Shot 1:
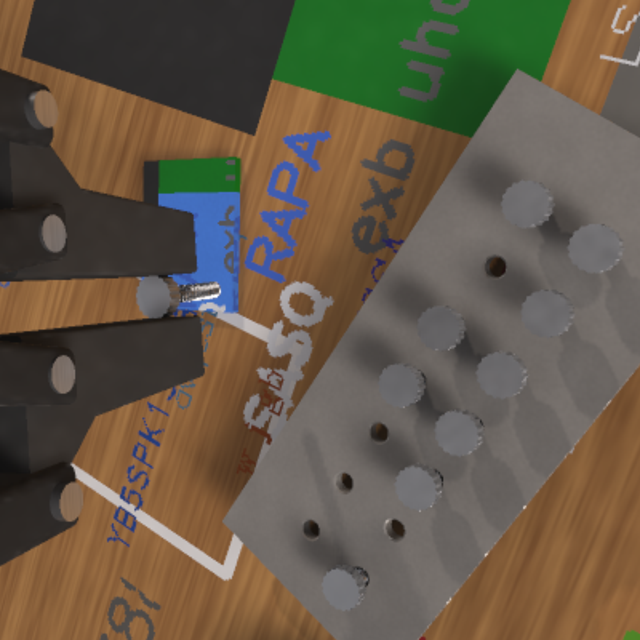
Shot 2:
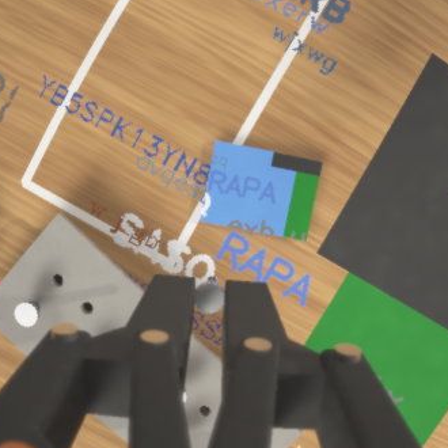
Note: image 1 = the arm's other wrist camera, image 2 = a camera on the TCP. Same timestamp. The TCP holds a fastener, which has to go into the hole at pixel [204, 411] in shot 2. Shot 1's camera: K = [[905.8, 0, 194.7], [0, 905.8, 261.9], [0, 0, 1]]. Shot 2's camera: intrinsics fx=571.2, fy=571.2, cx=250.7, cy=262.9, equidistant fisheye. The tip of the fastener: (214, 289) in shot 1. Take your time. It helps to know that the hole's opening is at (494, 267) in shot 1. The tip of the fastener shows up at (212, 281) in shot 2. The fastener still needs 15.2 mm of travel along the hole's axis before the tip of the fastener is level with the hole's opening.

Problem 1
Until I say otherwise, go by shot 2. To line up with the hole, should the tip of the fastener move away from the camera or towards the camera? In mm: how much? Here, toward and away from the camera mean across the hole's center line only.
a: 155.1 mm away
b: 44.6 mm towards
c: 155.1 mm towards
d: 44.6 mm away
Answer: d
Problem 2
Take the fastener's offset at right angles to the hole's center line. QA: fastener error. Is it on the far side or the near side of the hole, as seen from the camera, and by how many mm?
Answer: Near side, 44.6 mm
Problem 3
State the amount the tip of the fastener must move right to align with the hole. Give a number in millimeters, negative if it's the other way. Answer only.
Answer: -0.1
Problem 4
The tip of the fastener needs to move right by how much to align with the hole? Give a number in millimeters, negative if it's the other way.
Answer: -0.1
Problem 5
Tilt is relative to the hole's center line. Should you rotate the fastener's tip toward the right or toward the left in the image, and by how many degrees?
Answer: Toward the left, 2°
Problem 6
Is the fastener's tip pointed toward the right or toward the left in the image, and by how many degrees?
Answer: Toward the right, 2°
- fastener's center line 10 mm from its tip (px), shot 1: (180, 293)
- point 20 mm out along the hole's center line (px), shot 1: (450, 269)
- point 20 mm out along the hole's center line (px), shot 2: (202, 443)
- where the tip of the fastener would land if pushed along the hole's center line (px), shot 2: (213, 268)
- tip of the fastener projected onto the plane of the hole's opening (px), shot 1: (259, 286)
